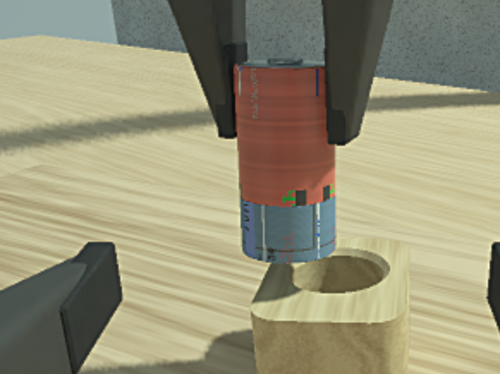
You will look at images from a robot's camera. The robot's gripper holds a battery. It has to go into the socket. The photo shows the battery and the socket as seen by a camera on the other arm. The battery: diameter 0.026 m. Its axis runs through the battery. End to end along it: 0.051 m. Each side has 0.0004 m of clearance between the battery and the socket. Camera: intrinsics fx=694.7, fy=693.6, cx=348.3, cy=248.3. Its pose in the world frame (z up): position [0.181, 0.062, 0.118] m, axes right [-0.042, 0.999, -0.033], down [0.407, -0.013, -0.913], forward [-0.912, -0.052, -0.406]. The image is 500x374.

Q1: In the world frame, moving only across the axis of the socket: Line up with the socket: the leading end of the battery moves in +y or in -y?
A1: +y
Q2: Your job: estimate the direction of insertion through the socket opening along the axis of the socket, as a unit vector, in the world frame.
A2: [0.00, 0.00, -1.00]
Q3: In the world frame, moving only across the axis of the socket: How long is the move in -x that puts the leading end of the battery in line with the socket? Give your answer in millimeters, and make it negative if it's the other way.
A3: +5.2
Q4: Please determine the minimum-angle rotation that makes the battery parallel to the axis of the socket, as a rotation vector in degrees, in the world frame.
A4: [2, 5, 0]
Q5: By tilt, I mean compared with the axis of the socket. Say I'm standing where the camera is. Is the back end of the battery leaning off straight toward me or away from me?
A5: Away
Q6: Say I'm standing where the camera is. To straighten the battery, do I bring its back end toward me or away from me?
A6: Toward
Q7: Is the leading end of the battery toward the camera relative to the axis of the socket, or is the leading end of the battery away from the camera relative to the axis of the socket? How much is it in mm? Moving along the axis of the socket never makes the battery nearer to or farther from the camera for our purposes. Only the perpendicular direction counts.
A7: toward, 3.7 mm
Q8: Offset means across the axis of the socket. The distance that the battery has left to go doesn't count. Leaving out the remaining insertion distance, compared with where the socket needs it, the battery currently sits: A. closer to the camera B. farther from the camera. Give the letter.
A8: A
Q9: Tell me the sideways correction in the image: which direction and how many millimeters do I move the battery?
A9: Right, 13.4 mm
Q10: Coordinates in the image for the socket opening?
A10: (337, 269)
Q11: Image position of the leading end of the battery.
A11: (289, 248)
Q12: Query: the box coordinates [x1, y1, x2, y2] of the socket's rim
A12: [291, 250, 383, 290]
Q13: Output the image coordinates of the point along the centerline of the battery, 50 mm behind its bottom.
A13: (285, 63)
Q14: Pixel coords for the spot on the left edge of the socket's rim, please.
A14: (291, 271)
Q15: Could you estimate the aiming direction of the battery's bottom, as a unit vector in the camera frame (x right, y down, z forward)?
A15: [-0.01, 0.95, 0.33]
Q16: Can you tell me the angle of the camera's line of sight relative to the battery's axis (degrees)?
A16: 71°
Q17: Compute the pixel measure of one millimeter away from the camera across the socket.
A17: 1.5
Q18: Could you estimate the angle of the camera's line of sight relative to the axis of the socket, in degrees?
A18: 64°
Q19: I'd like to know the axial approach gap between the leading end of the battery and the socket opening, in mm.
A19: 9.0 mm
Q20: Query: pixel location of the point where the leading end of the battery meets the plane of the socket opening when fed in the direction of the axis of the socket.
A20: (291, 277)
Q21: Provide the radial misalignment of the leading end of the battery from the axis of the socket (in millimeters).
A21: 13.9 mm
